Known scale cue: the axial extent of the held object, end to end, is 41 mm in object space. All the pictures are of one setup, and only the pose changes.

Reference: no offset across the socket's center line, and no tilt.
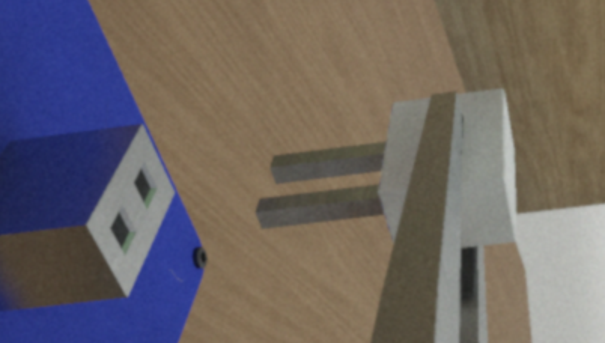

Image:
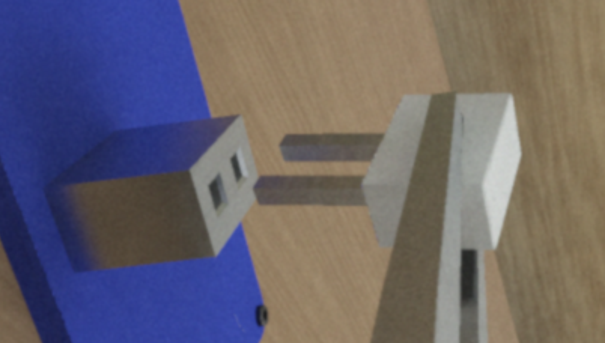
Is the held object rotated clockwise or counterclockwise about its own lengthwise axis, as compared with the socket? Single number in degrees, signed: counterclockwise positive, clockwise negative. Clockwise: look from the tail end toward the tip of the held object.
15
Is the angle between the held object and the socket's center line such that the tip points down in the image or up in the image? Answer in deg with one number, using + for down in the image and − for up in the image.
-6
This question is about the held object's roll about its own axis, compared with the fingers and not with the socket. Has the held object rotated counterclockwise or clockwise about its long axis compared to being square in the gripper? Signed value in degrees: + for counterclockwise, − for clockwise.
0
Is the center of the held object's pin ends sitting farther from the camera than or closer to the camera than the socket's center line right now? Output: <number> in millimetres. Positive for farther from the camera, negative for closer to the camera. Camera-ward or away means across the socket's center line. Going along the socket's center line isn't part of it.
-2.4
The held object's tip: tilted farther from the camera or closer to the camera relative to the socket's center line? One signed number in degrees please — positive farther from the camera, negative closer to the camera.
8
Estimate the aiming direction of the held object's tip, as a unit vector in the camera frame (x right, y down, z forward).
[-0.97, -0.01, 0.23]

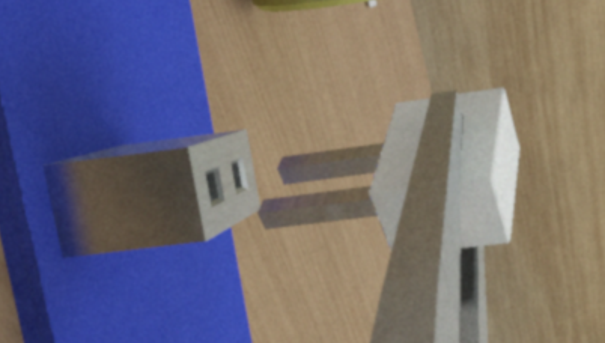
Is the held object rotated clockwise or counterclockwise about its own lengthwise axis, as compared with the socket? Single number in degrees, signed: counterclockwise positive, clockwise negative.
28
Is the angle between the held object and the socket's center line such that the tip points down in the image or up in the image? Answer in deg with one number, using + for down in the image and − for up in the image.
1
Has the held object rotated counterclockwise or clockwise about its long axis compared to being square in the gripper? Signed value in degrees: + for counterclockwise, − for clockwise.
0
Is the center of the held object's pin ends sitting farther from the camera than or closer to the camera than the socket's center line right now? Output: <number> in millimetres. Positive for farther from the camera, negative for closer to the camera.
-4.9
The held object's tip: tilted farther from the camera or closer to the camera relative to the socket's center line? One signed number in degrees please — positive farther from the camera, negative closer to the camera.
6
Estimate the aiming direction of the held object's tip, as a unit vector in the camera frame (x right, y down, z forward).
[-0.97, 0.12, 0.20]

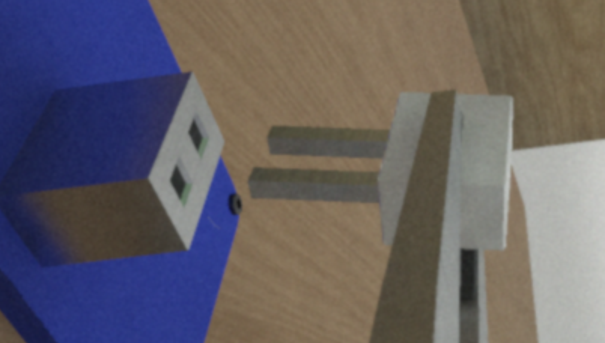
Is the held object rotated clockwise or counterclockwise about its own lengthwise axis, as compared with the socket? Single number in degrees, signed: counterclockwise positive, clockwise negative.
-4
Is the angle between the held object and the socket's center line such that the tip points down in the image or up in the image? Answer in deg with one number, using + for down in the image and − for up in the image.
-9
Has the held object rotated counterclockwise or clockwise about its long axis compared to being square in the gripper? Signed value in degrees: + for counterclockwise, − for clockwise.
0
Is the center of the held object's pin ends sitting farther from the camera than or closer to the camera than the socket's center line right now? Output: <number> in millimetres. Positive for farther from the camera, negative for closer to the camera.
1.0
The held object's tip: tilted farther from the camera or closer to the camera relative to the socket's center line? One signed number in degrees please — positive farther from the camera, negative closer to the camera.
-2
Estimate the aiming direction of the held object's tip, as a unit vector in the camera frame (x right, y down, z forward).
[-1.00, -0.04, 0.04]

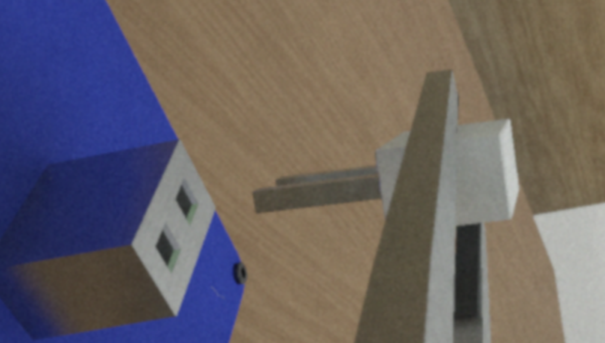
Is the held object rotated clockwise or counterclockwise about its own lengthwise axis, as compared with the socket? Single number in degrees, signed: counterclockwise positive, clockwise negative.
-28
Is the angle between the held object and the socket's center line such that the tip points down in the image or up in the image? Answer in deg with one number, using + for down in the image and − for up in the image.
-3
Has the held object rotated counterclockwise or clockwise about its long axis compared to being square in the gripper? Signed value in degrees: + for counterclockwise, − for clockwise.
-28
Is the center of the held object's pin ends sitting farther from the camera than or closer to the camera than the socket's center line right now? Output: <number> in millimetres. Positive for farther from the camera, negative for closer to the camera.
3.2
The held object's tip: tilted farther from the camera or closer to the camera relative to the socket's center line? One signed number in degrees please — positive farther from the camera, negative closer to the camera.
-1
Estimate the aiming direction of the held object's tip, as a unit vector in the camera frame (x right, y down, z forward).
[-0.99, 0.12, 0.09]

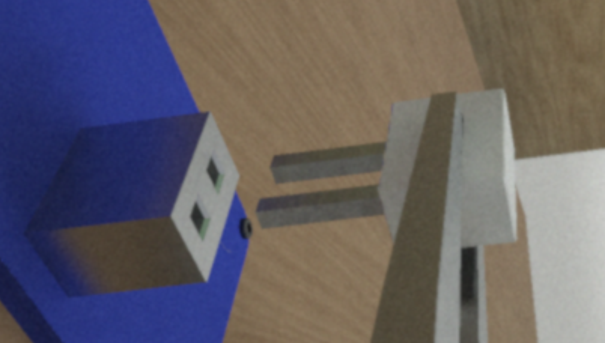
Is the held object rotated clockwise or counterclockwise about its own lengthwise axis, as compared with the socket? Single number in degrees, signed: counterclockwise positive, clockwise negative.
-4
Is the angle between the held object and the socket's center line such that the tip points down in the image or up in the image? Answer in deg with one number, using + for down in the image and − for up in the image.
0
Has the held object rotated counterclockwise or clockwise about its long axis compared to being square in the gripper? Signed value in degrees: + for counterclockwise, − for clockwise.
0
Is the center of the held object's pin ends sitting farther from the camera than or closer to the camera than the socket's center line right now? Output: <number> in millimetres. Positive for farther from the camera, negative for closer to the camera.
-6.1
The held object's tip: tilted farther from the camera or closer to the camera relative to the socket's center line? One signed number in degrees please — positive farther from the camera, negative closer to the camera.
0
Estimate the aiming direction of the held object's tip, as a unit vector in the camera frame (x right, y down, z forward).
[-0.99, 0.12, 0.09]

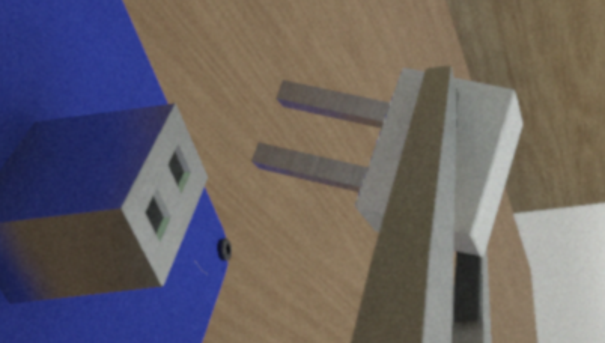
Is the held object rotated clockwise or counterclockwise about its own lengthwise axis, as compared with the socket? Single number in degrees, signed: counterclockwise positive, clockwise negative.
32
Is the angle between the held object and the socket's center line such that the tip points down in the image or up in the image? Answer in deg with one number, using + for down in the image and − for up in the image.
-19
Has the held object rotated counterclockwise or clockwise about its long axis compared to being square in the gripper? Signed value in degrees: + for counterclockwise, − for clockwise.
30
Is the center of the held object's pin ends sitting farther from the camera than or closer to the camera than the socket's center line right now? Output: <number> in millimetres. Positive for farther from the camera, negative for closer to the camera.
12.7
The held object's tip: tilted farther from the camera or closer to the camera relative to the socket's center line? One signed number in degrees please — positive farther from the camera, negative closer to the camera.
9
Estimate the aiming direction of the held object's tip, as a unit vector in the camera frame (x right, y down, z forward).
[-0.95, -0.22, 0.21]

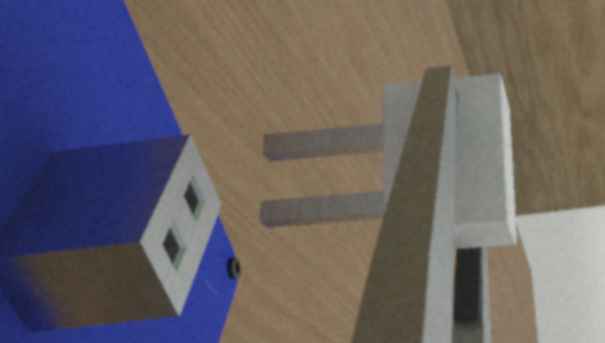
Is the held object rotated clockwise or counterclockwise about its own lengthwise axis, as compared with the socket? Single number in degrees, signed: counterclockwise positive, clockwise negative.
32
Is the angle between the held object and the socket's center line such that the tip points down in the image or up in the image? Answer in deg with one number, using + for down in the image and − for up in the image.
-2
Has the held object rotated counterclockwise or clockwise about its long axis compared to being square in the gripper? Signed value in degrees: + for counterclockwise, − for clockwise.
32
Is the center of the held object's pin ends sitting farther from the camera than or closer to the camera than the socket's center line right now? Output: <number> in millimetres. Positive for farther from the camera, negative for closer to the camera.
5.1
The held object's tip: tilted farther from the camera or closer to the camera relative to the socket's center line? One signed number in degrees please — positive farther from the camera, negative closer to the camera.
0
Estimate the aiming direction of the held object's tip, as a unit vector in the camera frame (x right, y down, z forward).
[-0.99, 0.08, 0.10]
